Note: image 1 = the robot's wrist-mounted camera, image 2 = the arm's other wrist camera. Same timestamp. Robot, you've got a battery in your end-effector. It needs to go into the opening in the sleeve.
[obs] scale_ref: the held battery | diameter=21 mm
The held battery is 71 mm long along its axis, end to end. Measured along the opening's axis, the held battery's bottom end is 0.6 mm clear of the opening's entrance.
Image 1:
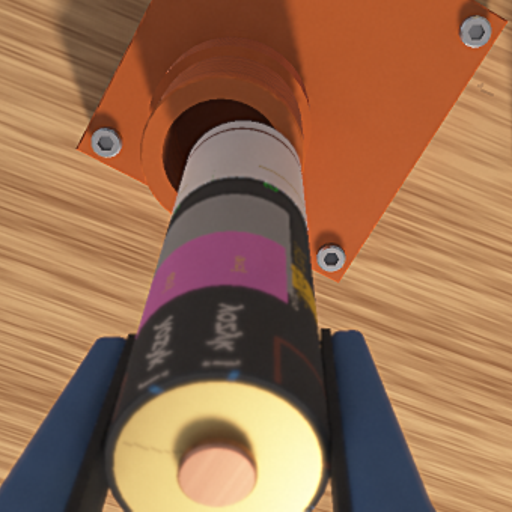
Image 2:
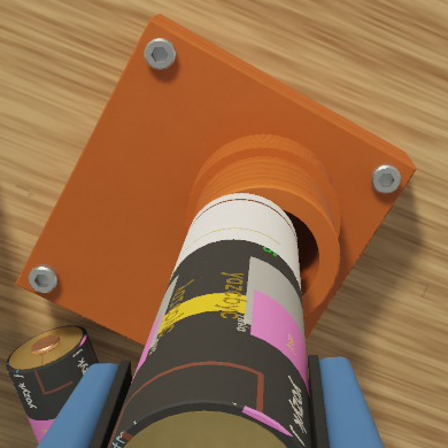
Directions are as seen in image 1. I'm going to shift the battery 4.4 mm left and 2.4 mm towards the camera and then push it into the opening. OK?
No. Tilt the battery's tail end 3 degrees towards the camera, pivoting on its tip. Then make that move, and slide it straight in.
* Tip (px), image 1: (244, 175)
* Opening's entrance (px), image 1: (222, 157)
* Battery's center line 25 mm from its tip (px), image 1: (238, 238)
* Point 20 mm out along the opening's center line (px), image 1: (212, 197)
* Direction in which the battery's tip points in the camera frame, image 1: [-0.04, -0.34, 0.94]
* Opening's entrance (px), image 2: (262, 259)
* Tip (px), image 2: (242, 245)
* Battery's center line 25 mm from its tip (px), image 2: (234, 301)
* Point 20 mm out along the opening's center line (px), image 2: (261, 309)
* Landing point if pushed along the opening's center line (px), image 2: (242, 244)
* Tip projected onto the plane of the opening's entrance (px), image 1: (244, 173)
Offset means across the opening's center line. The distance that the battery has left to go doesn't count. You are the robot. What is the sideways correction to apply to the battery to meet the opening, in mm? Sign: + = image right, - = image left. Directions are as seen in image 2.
+4.0 mm
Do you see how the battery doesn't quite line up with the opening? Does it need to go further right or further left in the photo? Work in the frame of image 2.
It needs to go further right.
